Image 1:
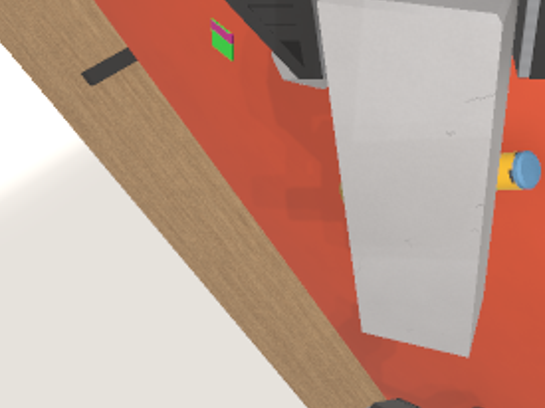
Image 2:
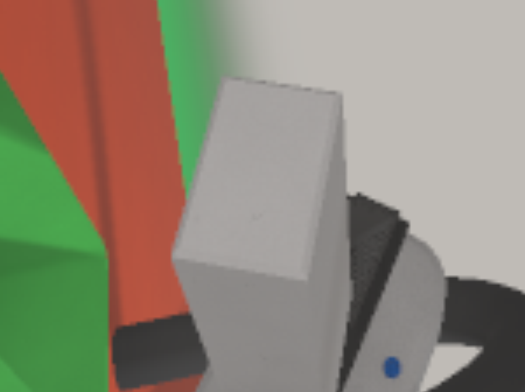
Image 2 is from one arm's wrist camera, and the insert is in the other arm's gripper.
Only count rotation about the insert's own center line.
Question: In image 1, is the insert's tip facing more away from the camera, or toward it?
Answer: Away
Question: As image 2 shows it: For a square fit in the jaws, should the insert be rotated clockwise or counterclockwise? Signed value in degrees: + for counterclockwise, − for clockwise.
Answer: -15
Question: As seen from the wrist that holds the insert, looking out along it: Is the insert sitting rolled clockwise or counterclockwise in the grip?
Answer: Clockwise
